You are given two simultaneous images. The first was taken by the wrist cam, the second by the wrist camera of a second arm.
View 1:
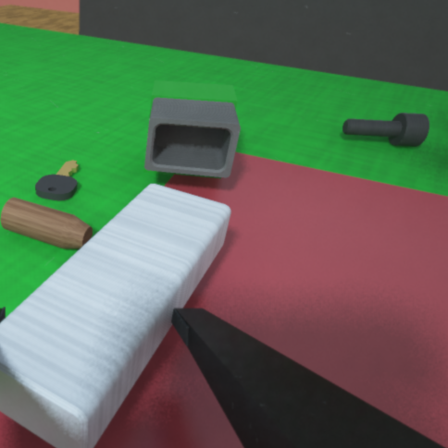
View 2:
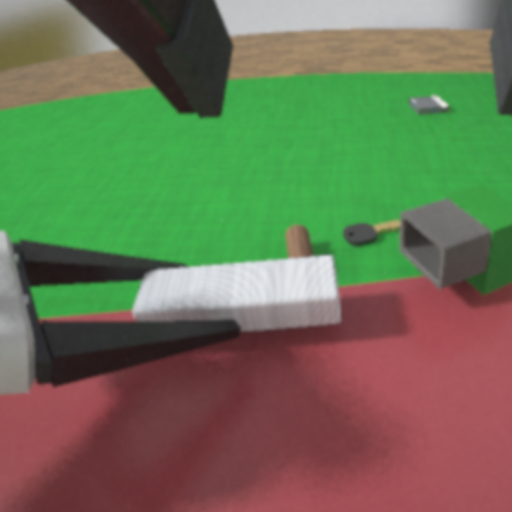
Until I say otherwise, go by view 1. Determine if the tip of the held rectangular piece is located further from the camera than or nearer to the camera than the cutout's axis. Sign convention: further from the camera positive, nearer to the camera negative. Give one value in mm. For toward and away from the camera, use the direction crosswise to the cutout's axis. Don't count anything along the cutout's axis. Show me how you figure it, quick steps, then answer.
View 1: tip at (185, 214), cutout at (190, 148)
View 2: tip at (337, 288), cutout at (420, 250)
Let g be the gap along the axis, d the offset away from view 1's camera, and s the offset to the right in view 1
s ≈ -2.1 mm
In view 1 it looks 24.2 mm out along the axis: 0.4 g + 0.92 d + 0.01 s = 24.2
In view 2 it looks 43.3 mm out along the axis: 0.88 g + 0.26 d - 0.4 s = 43.3
Solving: g = 46.4 mm, d = 6.1 mm
Answer: 6.1
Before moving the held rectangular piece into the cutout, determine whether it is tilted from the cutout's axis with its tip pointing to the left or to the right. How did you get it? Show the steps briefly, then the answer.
Tip at (185, 214)
50 mm back along its center line: (122, 289)
If it were straight, that would be at (185, 306)
The difference has a component of 63.5 px to the left
At about 3.5 px/mm, that's 63.5 / 3.5 = 18.1 mm
Its back end leans asin(18.1 / 50) = 21° that way, so its tip points to the right
Answer: Right
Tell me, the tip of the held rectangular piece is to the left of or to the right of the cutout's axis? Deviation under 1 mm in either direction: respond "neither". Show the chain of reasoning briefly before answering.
Tip at (185, 214), cutout at (190, 148)
Gap along the axis ≈ 46.4 mm
Pushed straight in, it lands at (185, 161)
Its miss has a component of 4.7 px to the left
Scale that way ≈ 2.27 px/mm
Offset = 4.7 / 2.27 = 2.1 mm
Answer: Left
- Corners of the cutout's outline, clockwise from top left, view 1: (155, 124), (232, 130), (223, 171), (151, 164)
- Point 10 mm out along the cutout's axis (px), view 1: (190, 157)
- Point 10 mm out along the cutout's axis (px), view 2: (403, 255)
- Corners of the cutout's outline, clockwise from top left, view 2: (403, 218), (440, 250), (437, 282), (402, 249)
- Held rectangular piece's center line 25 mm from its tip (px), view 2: (285, 292)
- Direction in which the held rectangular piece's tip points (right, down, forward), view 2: [0.99, -0.08, 0.13]
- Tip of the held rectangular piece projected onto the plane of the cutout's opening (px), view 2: (418, 259)
